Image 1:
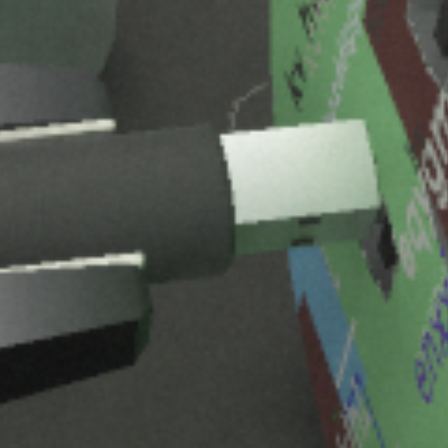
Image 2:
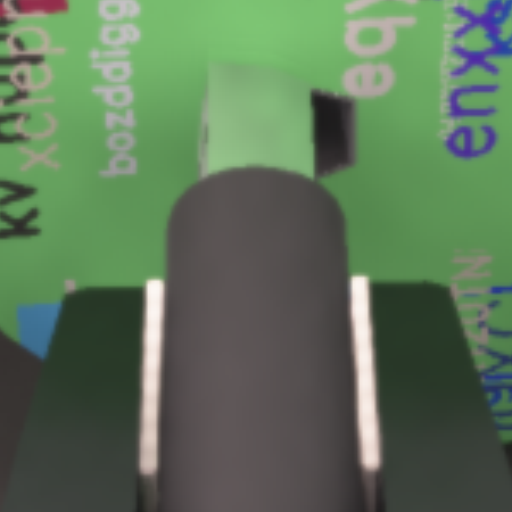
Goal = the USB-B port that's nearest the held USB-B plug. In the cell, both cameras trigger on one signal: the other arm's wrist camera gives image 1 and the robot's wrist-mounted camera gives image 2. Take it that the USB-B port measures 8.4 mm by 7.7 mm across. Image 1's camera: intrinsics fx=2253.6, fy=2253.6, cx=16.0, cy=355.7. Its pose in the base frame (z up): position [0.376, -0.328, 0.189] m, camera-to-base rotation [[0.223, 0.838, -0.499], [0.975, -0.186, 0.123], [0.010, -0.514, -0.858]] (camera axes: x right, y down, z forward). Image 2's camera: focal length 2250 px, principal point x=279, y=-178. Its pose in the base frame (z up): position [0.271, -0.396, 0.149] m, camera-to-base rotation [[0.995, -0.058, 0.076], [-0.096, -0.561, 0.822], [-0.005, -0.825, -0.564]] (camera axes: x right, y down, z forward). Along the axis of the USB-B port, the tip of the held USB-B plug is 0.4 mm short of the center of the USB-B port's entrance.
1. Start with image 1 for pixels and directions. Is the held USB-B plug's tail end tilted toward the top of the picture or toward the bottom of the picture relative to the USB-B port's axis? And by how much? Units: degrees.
4° up
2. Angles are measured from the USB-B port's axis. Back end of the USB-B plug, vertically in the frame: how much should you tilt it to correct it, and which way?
4°, down
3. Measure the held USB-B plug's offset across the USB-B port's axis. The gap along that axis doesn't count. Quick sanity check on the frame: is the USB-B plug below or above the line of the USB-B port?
Above
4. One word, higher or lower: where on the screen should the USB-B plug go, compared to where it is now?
lower
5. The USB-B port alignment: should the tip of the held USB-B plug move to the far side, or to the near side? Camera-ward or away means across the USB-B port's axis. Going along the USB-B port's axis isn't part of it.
far side
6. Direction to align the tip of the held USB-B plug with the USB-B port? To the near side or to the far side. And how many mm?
1.3 mm to the far side
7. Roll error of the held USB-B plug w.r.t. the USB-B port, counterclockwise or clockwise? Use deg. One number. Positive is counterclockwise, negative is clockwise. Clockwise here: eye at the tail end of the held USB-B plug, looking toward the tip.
-7
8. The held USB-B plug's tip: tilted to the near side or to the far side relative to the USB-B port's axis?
near side
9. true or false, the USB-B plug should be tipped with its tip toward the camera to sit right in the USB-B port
false
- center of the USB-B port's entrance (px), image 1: x=377, y=237
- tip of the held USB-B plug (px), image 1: x=367, y=182
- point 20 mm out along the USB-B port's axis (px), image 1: x=138, y=282
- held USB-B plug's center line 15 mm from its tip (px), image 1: x=183, y=204
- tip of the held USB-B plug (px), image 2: x=254, y=106
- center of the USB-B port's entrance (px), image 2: x=297, y=136
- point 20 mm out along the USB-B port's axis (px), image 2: x=328, y=344
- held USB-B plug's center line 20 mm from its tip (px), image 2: x=257, y=315
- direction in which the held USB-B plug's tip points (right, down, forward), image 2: [-0.02, -0.56, 0.83]
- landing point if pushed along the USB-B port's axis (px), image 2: x=253, y=102
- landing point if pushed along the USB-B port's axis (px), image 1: x=372, y=181
